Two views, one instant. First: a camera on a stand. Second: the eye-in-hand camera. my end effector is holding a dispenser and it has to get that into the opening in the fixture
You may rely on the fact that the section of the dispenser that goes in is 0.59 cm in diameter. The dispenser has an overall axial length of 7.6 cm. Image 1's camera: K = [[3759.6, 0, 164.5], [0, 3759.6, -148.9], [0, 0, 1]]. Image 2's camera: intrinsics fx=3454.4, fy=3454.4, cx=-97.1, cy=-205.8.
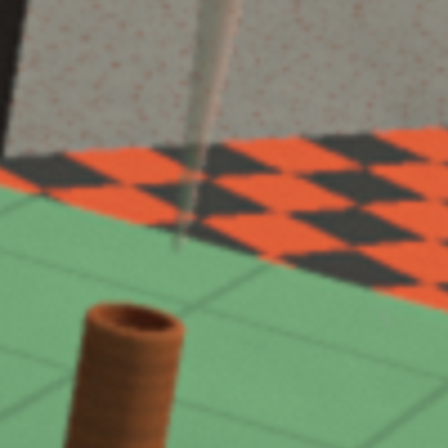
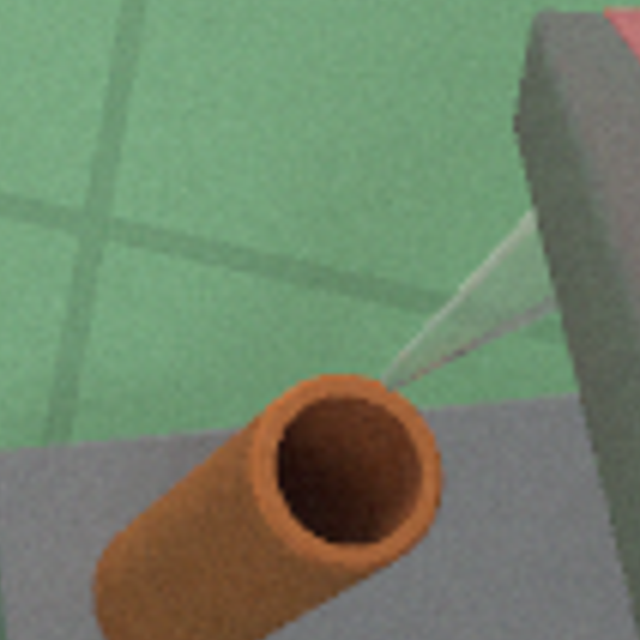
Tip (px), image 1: [177, 251]
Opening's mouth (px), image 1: [135, 318]
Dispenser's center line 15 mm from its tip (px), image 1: [198, 129]
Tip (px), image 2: [389, 381]
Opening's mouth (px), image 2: [348, 470]
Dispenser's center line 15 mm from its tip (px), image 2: [465, 323]
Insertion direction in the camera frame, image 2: [-0.14, 0.36, 0.92]
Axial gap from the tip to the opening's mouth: 9 mm
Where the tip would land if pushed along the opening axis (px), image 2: [349, 412]
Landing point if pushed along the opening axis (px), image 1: [164, 325]

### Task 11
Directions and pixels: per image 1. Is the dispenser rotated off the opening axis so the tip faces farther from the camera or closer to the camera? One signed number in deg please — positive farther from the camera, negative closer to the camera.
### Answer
1

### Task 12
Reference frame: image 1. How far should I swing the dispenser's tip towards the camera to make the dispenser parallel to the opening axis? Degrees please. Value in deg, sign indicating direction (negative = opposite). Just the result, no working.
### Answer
1

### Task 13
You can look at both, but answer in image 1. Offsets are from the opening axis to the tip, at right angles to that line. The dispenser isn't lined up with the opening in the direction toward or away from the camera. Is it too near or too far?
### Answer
Too near

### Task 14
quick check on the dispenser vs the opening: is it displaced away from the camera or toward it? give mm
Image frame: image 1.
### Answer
toward the camera, 1 mm

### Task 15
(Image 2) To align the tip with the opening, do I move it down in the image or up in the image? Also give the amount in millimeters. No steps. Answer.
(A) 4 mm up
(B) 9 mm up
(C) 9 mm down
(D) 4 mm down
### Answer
D

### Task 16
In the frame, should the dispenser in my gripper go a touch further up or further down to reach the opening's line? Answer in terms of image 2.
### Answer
down
